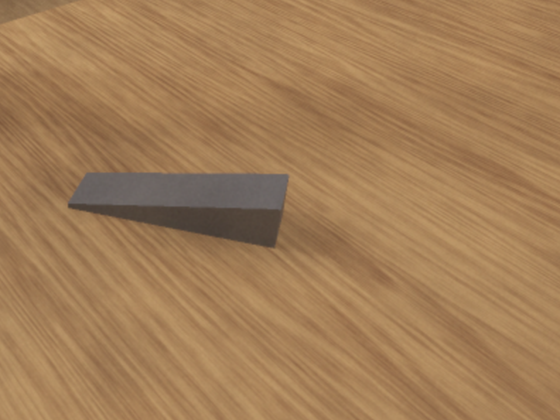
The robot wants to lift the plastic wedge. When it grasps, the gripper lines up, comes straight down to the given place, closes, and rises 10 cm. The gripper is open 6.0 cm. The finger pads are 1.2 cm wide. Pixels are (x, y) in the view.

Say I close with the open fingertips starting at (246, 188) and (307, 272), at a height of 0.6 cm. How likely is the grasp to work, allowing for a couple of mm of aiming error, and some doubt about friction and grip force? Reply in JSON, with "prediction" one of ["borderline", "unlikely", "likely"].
{"prediction": "unlikely"}
